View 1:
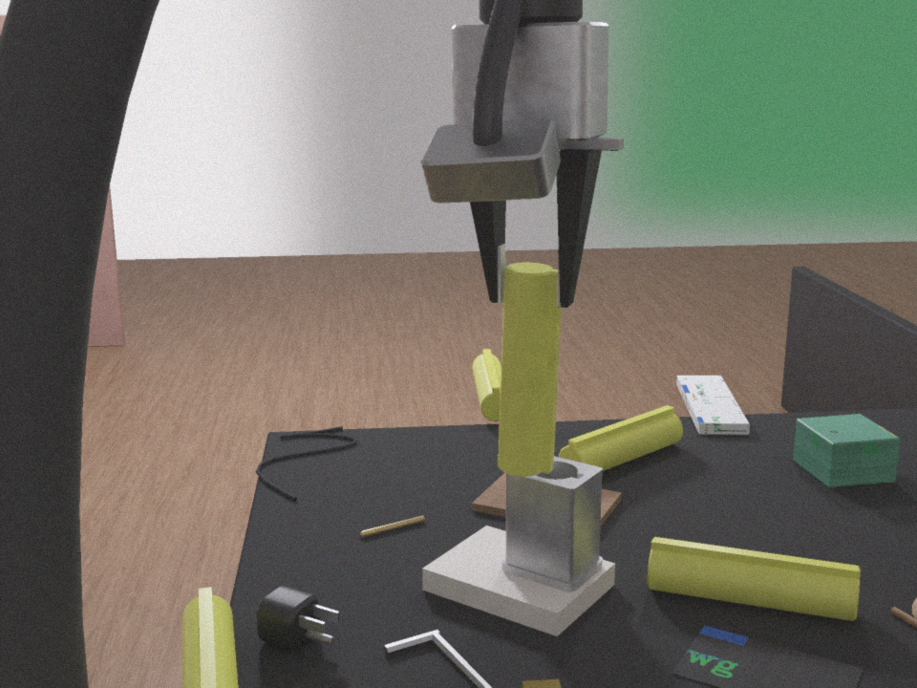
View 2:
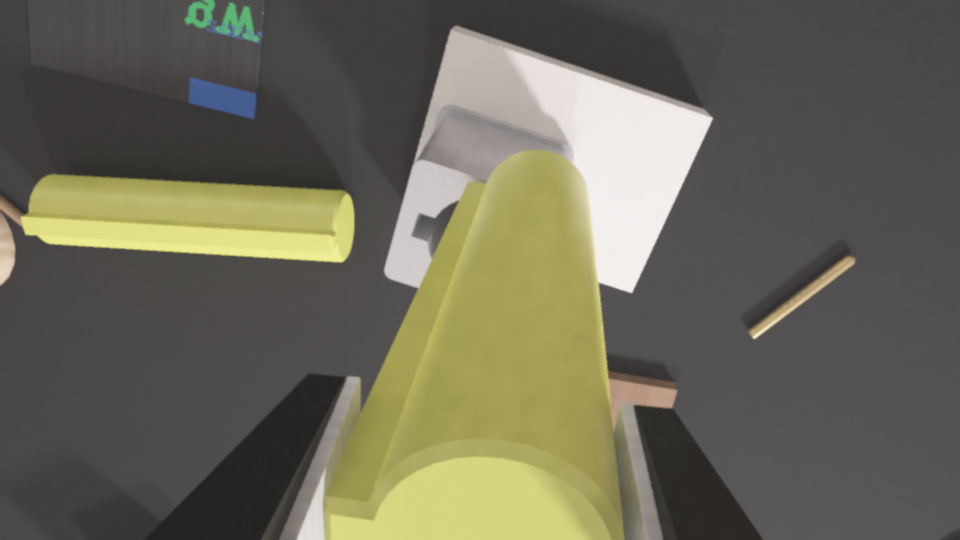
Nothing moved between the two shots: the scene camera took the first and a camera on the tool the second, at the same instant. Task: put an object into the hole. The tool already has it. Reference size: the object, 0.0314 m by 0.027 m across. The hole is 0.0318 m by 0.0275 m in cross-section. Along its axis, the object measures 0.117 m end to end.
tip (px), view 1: [521, 467]
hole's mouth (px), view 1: [554, 470]
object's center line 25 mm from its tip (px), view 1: [523, 427]
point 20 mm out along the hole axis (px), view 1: [555, 437]
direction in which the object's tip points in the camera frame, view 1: [-0.02, 0.95, 0.30]
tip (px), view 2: [536, 200]
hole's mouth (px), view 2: [476, 244]
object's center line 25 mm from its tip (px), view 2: [531, 234]
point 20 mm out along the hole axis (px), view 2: [469, 275]
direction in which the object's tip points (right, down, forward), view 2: [0.12, -0.40, 0.91]
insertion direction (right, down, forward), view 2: [0.09, -0.42, 0.90]
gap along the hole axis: 5.8 mm
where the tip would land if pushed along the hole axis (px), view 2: [536, 193]
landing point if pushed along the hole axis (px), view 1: [521, 477]
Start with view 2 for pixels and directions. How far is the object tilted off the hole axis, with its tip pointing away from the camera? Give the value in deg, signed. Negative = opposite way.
0.9
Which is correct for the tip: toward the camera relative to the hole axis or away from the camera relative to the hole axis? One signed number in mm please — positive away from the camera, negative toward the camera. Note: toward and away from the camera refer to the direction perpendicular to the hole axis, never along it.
-17.0
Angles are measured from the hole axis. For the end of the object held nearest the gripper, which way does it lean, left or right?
left
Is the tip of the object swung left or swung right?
It's swung right.
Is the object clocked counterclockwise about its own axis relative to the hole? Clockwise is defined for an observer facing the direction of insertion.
yes
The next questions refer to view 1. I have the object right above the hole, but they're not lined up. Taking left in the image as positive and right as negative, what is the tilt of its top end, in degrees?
-1.5°
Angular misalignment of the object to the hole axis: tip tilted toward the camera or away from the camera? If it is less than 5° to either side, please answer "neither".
neither
